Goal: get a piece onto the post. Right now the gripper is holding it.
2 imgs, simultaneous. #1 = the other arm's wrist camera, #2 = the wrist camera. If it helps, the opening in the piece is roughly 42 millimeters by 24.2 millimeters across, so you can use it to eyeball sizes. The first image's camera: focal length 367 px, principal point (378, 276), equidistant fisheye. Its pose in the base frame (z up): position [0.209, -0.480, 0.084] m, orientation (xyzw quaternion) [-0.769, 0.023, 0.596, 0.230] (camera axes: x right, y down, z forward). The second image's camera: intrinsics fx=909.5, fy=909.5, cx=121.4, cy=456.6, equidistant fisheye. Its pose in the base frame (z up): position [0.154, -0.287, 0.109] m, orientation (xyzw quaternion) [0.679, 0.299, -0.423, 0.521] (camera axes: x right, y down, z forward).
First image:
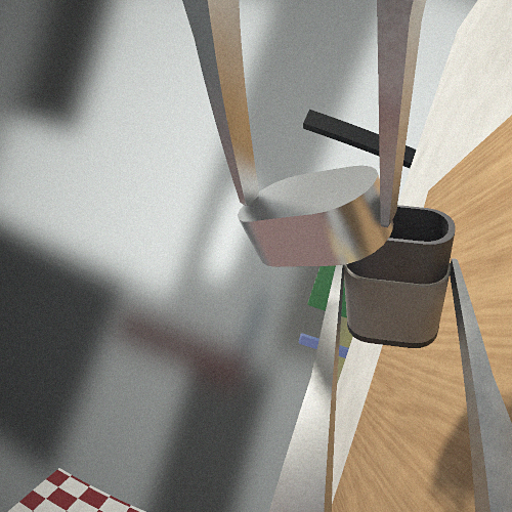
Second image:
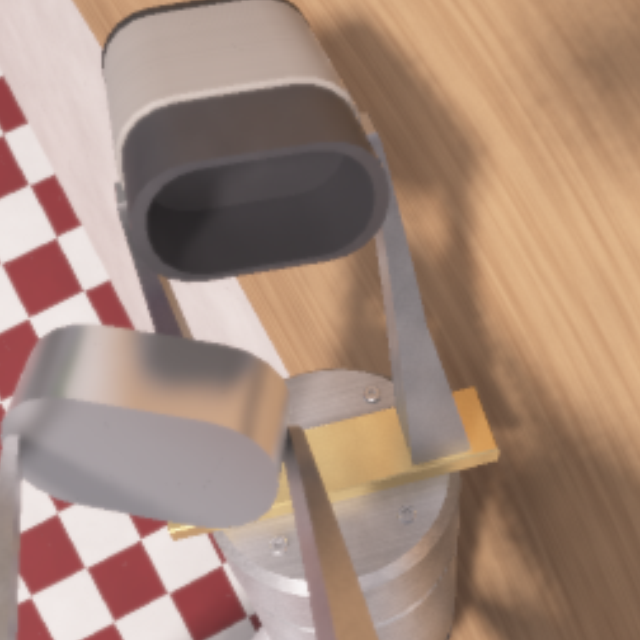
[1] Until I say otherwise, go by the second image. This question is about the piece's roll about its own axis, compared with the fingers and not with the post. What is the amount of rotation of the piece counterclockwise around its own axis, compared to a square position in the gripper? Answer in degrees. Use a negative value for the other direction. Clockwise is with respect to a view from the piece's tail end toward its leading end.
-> 0
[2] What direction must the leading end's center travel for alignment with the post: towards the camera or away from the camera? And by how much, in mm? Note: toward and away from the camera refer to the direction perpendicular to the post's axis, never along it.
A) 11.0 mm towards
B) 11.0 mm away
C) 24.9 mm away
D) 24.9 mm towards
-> D
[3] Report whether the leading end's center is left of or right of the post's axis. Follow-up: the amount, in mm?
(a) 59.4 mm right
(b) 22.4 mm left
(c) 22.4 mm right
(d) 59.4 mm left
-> b
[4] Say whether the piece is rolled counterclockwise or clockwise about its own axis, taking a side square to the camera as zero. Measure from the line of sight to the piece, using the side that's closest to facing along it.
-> counterclockwise
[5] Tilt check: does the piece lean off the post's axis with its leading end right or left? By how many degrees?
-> 17° right
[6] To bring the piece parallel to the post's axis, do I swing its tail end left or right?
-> right
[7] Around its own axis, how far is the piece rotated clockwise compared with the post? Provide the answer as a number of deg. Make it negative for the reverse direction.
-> 10
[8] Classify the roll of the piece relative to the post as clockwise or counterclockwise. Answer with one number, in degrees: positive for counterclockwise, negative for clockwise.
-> -10
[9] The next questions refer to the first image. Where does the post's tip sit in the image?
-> (399, 221)
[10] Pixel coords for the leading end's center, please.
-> (323, 238)
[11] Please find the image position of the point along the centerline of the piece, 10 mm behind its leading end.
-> (311, 211)
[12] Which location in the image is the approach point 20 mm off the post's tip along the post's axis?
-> (402, 173)
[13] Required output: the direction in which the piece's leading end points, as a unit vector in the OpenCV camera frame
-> [0.27, 0.75, 0.60]
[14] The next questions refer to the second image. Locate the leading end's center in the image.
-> (158, 390)
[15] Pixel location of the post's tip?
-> (262, 214)
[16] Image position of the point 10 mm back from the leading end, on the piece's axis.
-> (145, 434)
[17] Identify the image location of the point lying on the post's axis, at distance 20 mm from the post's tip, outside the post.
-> (288, 296)
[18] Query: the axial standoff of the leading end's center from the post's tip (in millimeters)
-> 9.0
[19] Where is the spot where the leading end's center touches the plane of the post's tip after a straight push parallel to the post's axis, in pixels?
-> (153, 353)
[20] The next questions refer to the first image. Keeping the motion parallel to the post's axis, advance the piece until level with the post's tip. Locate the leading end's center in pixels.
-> (325, 261)
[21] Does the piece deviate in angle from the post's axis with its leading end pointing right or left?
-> right
